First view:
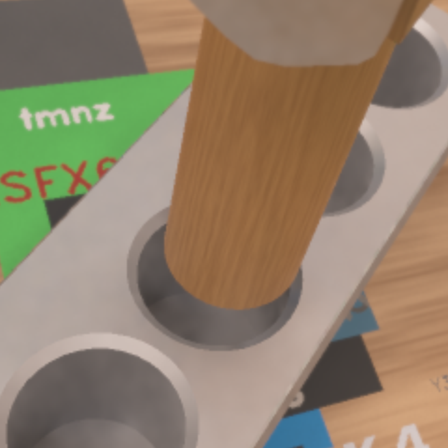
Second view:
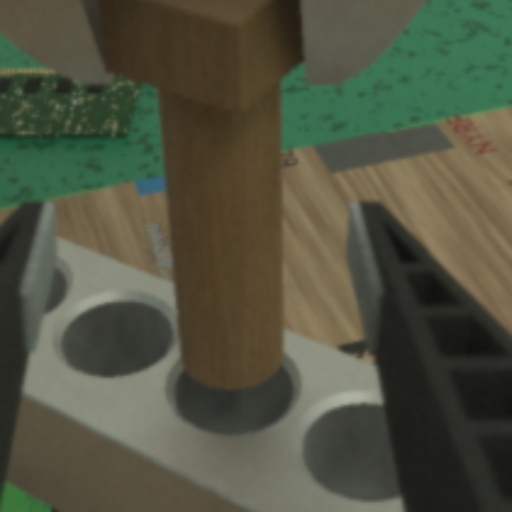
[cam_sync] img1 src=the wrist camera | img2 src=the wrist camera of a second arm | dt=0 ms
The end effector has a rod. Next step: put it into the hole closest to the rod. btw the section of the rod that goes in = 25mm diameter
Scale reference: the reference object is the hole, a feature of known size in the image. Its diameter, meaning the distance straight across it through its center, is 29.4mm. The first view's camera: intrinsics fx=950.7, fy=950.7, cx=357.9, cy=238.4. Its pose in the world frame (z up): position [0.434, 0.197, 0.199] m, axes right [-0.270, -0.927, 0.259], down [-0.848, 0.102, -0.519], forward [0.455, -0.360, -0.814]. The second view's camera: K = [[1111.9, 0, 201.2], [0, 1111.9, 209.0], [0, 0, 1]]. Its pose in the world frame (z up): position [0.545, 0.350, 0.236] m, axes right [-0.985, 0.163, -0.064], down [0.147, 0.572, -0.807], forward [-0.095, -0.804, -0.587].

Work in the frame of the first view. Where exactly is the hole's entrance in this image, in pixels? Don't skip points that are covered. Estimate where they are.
[216, 270]
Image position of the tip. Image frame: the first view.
[231, 253]
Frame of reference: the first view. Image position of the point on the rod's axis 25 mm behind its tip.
[254, 177]
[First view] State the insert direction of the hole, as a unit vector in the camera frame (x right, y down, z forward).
[-0.26, 0.52, 0.81]
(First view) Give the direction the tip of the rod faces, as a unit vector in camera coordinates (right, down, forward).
[-0.26, 0.51, 0.82]
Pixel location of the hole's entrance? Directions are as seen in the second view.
[233, 384]
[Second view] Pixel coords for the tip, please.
[232, 358]
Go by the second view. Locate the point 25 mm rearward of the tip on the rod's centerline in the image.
[228, 278]
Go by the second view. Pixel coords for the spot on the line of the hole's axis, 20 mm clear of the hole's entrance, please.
[229, 322]
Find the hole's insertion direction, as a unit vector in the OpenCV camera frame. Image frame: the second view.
[0.06, 0.81, 0.59]
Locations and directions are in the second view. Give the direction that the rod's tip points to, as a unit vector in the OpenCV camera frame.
[0.05, 0.81, 0.59]
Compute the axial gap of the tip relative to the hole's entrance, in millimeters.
7
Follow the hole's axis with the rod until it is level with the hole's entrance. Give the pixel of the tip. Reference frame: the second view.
[233, 378]
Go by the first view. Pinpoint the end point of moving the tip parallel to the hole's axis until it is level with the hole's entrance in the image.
[226, 272]
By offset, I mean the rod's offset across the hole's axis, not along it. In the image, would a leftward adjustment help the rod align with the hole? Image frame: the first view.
Yes
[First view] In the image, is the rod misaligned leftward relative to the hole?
No
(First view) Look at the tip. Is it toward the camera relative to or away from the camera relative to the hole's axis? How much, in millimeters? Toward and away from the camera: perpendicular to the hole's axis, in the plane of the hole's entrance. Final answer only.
0 mm
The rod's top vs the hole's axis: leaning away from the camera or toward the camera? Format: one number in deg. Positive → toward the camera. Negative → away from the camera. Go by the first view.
1
